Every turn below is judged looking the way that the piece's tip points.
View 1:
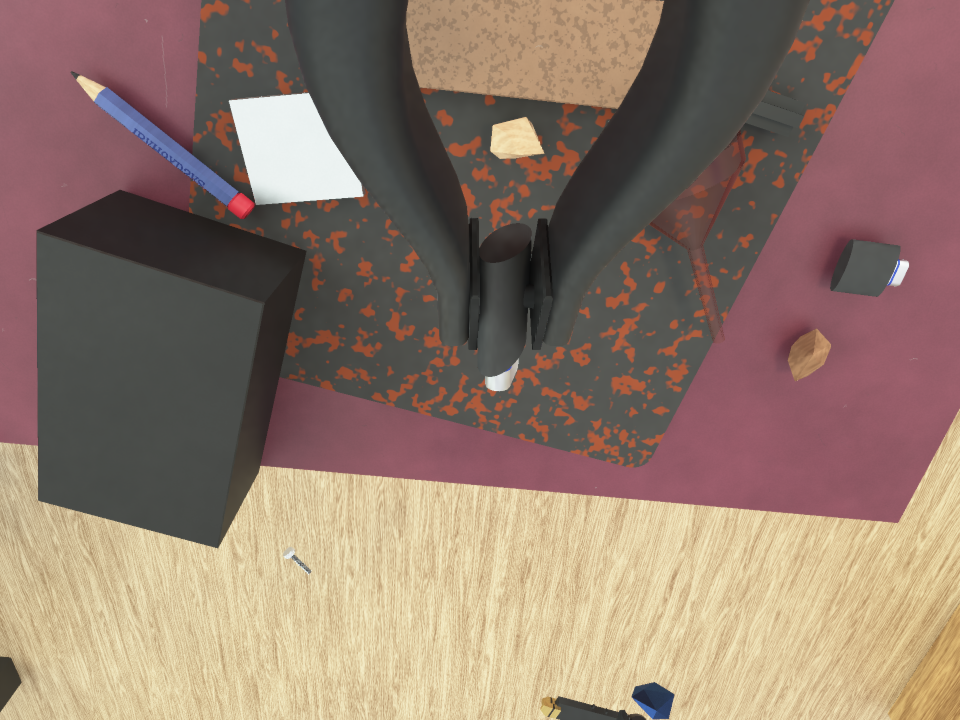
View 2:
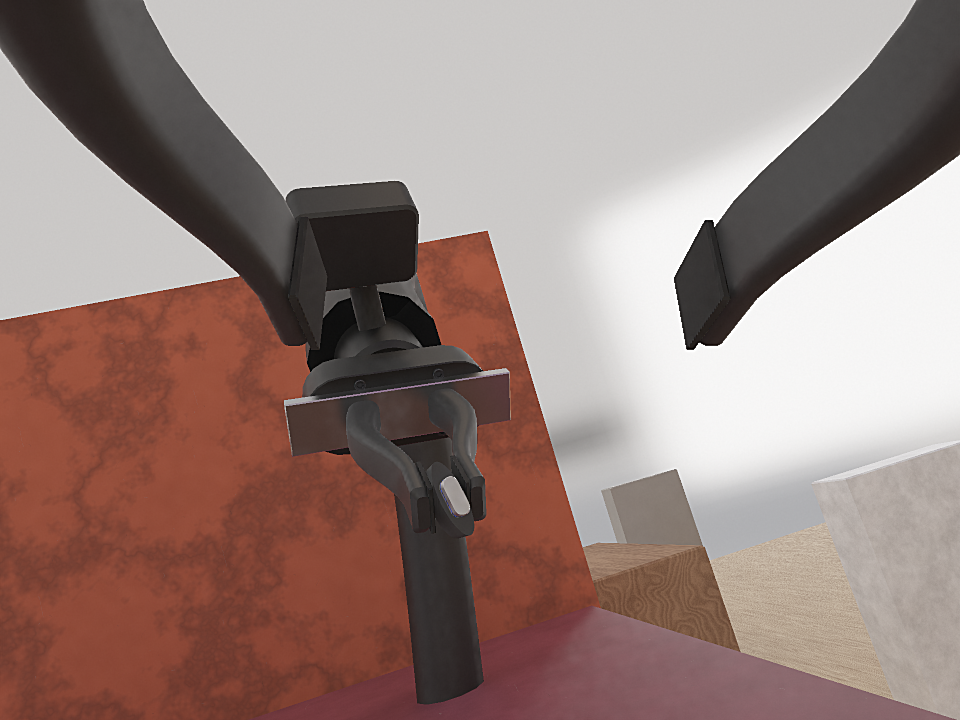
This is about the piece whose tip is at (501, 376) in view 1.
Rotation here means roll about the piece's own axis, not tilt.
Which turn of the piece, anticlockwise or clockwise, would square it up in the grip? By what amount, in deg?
Anticlockwise, 16 degrees
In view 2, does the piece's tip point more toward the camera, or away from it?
Toward
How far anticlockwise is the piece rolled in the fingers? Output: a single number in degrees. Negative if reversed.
-16
